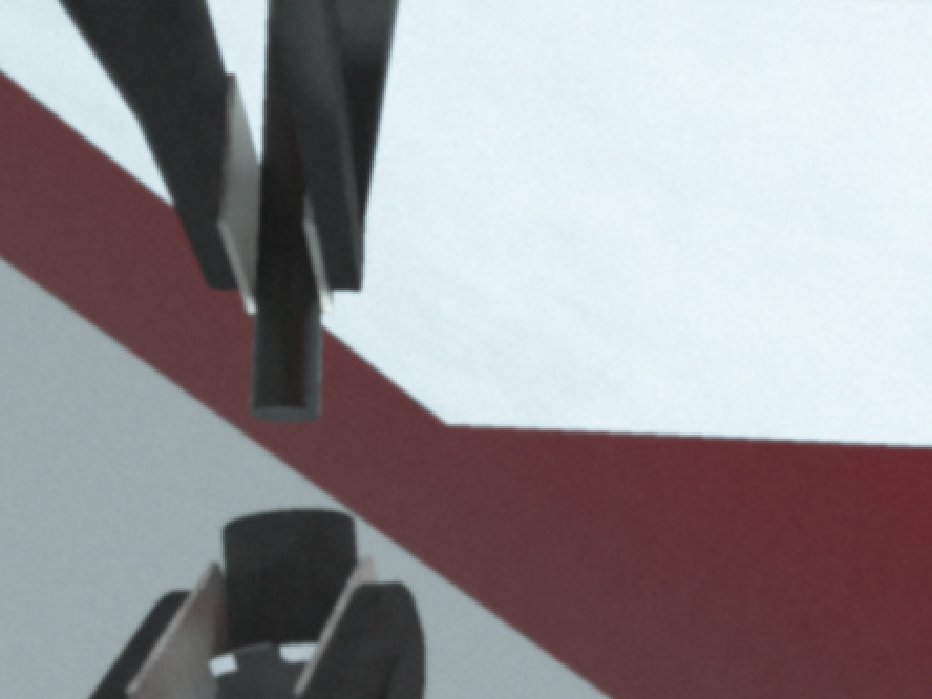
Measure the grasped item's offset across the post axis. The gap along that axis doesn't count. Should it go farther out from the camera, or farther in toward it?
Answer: Farther in toward the camera, 1 mm.
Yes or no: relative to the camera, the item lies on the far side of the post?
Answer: Yes
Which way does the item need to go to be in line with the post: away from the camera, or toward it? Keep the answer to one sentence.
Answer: It needs to go toward the camera.
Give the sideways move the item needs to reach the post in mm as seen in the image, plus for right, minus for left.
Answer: -1 mm
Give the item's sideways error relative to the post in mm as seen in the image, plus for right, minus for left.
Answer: +1 mm
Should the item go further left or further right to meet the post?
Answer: left
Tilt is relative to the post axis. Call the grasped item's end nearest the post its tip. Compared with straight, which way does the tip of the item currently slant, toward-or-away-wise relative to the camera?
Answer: Away from the camera
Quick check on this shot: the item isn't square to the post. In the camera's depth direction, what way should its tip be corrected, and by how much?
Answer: Toward the camera, 3°
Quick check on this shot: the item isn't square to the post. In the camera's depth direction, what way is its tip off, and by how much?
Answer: Away from the camera, 3°
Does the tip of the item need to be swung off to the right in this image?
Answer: Yes.
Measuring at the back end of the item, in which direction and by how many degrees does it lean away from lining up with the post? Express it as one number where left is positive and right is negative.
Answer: -6°
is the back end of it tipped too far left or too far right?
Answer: right
